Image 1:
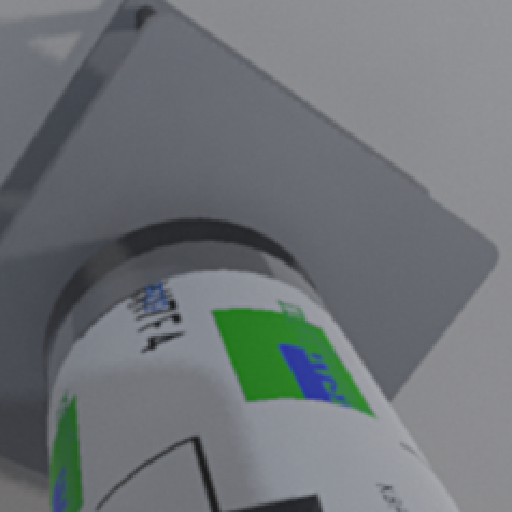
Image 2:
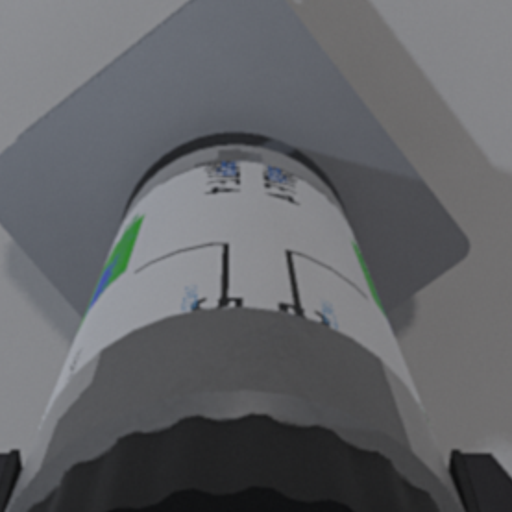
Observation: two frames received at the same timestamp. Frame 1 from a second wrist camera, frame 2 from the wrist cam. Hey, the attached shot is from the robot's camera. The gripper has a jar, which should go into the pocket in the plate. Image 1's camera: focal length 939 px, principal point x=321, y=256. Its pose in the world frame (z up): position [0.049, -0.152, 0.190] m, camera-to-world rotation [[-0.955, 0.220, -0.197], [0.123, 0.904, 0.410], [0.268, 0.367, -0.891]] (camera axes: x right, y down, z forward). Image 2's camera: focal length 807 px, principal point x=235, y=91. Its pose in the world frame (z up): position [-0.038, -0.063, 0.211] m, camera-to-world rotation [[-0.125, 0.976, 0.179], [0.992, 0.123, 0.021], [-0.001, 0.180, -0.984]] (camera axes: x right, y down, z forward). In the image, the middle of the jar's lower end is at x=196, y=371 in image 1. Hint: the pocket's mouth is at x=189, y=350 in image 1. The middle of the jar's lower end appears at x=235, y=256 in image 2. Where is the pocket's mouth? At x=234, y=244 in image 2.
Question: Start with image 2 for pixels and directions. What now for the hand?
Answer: It's lined up and straight, so guide it straight in.
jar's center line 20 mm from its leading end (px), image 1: x=212, y=421
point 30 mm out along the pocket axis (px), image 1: x=212, y=422
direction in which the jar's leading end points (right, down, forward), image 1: [-0.27, -0.37, 0.89]
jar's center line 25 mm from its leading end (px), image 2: x=235, y=299
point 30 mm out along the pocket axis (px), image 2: x=234, y=292
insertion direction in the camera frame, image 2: [0.00, -0.18, 0.98]
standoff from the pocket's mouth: 9.2 mm
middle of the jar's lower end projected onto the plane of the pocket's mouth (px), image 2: x=235, y=243
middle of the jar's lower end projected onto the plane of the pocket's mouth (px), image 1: x=190, y=351
